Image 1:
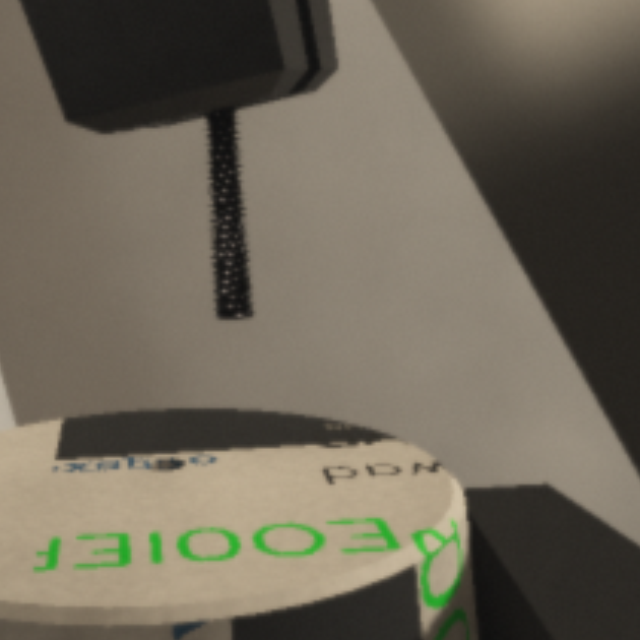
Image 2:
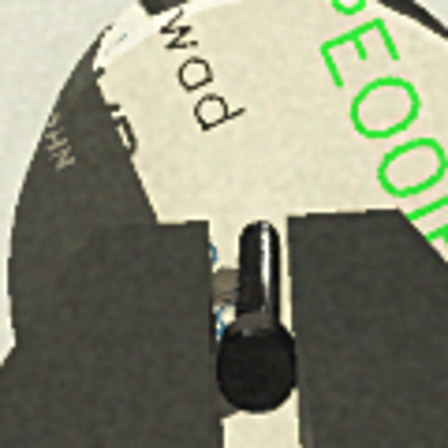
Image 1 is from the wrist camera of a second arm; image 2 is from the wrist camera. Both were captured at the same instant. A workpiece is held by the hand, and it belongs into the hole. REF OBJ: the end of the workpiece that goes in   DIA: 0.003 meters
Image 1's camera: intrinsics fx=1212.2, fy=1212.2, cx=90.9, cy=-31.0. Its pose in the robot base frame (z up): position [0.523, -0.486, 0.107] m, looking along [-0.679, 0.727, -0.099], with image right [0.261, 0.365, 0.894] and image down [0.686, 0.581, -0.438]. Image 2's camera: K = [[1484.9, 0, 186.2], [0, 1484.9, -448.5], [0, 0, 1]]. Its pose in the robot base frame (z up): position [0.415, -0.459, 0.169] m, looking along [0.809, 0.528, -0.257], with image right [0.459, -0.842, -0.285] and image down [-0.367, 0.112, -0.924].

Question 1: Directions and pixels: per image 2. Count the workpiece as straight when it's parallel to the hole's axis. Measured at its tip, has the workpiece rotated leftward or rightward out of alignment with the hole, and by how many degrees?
Rightward, 2°
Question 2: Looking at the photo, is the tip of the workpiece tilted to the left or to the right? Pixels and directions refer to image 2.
To the right.
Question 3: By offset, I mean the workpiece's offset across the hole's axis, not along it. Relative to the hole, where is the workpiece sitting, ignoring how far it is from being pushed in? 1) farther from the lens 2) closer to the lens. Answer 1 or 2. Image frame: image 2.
2
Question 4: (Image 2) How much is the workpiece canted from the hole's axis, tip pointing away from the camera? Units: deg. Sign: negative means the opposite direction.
0
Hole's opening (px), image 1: [164, 464]
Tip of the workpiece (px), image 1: [234, 317]
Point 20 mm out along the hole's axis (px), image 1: [145, 196]
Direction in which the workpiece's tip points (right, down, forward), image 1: [0.05, 0.99, -0.15]
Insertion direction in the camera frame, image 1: [0.07, 0.99, -0.11]
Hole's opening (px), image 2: [227, 288]
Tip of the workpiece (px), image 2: [260, 241]
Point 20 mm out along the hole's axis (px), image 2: [229, 408]
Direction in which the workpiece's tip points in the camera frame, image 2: [0.06, 0.11, 0.99]
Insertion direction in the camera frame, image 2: [0.02, 0.11, 0.99]
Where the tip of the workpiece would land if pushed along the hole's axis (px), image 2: [255, 189]
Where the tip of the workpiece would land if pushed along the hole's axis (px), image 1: [247, 481]
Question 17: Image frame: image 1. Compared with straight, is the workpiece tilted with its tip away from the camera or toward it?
It's tilted with its tip toward the camera.
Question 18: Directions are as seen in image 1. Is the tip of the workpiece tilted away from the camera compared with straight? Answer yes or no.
no
